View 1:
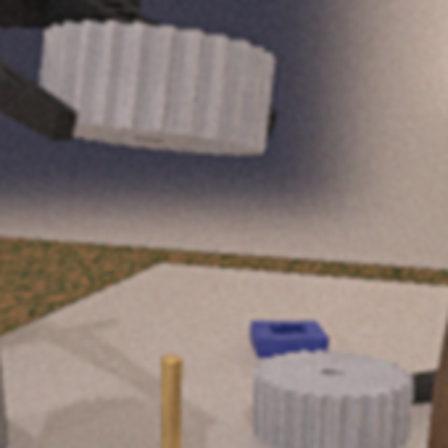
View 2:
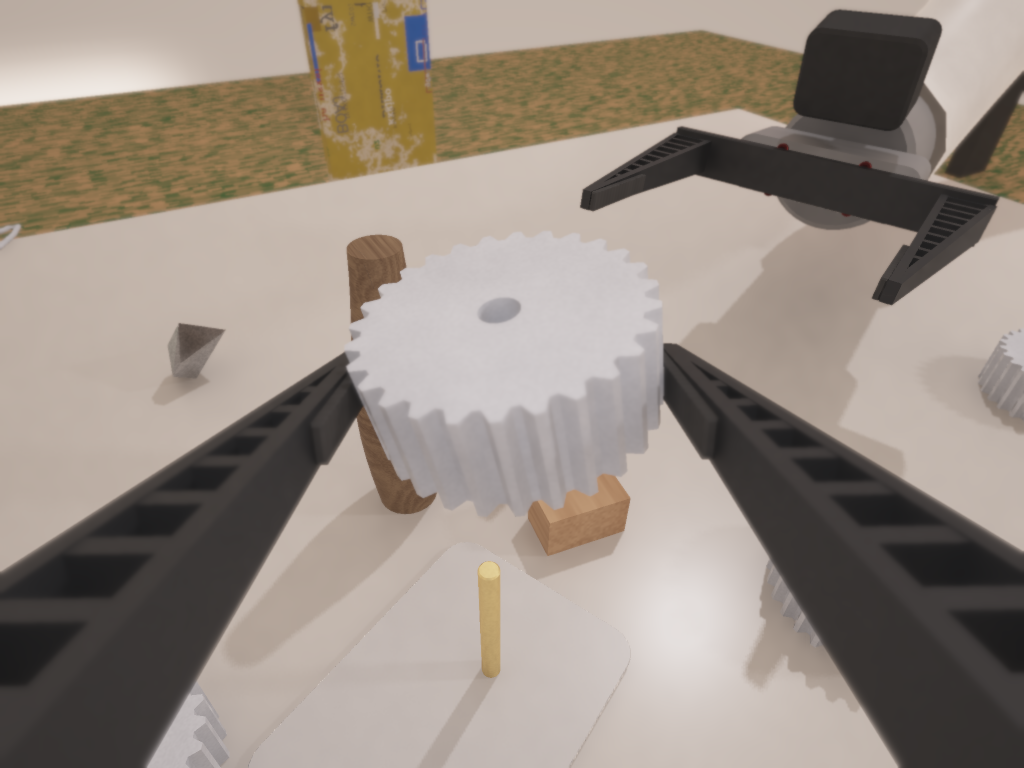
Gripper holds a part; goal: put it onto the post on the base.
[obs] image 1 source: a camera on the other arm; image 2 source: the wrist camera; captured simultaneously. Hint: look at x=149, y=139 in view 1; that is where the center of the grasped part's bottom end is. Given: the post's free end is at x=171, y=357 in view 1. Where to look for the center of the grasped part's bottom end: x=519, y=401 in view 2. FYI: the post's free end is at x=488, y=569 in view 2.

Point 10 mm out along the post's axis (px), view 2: x=488, y=544
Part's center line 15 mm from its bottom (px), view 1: x=157, y=75
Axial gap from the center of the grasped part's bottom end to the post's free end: 54 mm
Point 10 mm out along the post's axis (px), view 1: x=171, y=318
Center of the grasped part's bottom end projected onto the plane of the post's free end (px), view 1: x=150, y=362
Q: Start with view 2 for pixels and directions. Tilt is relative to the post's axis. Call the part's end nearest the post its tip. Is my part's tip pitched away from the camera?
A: Yes.
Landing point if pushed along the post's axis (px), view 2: x=515, y=569
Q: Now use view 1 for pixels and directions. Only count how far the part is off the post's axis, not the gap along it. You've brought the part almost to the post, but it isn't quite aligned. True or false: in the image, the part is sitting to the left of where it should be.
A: True
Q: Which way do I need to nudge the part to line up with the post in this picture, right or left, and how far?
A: Right, 5 mm
